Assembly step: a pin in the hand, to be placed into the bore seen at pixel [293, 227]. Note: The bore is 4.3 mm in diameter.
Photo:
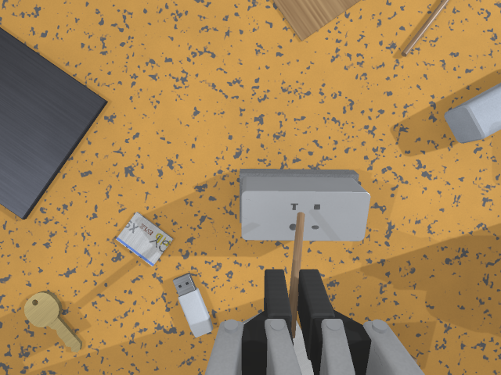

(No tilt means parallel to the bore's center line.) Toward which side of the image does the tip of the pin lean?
Right

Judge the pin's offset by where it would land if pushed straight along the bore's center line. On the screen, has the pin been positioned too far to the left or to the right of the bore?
It has been positioned too far to the right.

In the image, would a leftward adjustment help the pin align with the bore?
Yes

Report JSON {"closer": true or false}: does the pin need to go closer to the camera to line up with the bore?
{"closer": false}

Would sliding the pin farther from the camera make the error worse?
No

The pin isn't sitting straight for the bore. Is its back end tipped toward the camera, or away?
Away

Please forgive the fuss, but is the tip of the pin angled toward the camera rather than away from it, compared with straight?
Yes
